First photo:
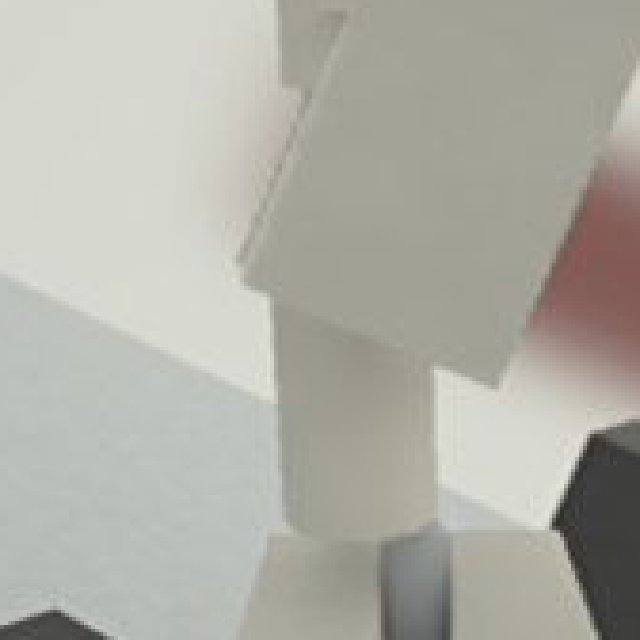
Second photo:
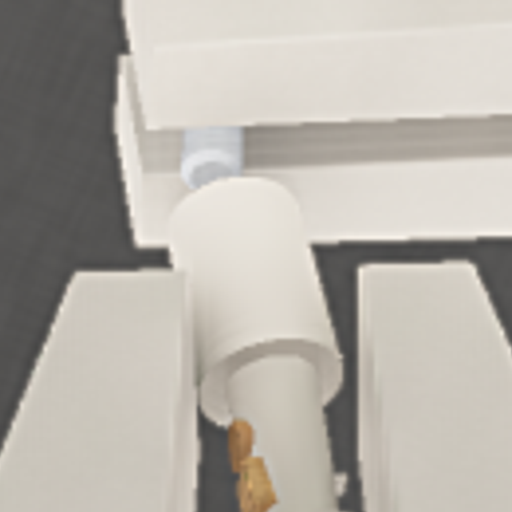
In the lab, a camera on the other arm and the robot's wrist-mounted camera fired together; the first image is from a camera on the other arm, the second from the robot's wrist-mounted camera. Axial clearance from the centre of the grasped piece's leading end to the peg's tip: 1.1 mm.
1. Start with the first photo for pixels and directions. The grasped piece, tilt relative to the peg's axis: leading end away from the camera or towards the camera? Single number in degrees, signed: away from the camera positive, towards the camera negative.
10

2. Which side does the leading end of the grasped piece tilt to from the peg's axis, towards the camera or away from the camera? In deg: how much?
away, 10 degrees

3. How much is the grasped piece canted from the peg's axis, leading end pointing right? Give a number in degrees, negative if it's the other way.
1

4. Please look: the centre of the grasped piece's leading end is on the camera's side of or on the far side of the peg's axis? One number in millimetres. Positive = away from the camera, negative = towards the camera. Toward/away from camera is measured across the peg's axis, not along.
-2

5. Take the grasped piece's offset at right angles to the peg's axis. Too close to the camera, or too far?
Too close.
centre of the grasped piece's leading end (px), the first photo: (361, 513)
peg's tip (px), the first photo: (414, 521)
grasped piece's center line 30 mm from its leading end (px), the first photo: (343, 105)
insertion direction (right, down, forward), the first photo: [0.00, 0.99, 0.15]
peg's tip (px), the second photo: (211, 177)
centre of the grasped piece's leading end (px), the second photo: (233, 221)
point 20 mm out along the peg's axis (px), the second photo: (207, 363)
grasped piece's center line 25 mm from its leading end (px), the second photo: (289, 466)
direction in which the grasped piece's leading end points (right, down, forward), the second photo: [-0.23, -0.68, 0.69]
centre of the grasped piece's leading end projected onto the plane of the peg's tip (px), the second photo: (233, 212)
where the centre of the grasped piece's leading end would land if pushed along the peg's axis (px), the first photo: (361, 528)
